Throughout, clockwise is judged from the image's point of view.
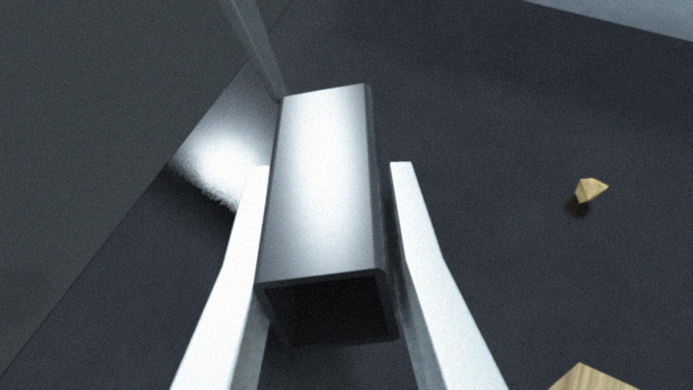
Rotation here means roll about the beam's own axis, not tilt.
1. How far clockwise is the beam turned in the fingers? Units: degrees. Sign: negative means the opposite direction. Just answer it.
-11
